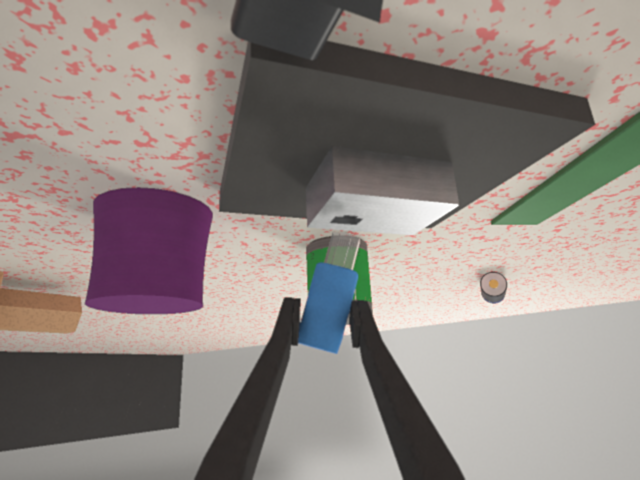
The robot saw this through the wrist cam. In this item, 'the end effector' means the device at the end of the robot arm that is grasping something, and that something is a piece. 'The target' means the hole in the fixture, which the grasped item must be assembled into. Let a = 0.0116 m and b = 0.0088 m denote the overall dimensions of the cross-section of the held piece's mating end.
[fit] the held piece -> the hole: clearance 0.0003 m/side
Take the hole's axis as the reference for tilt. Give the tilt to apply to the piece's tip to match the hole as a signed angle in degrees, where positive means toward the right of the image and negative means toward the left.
-17.9°
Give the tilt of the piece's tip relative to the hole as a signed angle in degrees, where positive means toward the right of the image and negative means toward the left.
+17.9°
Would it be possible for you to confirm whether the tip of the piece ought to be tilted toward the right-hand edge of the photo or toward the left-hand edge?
It ought to be tilted toward the left-hand edge.
